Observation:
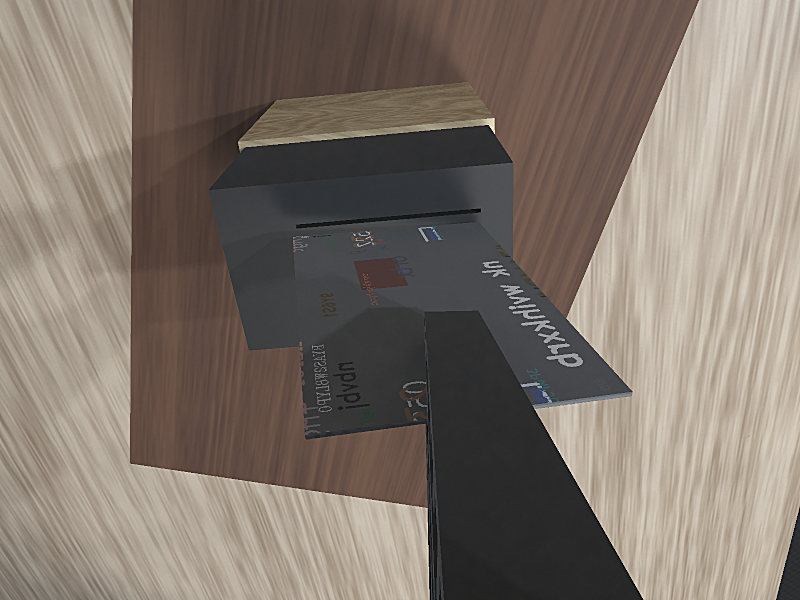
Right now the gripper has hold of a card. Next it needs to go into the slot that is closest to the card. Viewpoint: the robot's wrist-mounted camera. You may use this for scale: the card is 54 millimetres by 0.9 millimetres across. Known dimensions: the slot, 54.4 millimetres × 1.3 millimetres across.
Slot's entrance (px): [387, 218]
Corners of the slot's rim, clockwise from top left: [299, 224], [477, 208], [477, 212], [299, 228]
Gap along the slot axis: 0.47 cm
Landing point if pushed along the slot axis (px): [388, 224]

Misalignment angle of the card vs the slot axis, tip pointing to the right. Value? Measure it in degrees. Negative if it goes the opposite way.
-10

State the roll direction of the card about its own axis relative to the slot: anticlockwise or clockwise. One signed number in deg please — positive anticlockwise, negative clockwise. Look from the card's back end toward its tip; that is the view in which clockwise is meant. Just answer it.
-4

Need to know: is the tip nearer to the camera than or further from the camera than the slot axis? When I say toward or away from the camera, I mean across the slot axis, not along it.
Further

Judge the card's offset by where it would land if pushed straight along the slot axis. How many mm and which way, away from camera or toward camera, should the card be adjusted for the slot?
1.9 mm toward the camera.

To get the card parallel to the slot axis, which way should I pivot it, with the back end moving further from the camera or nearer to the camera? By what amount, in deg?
Further, 2 deg

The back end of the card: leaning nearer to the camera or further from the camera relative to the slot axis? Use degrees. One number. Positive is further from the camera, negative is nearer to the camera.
-2
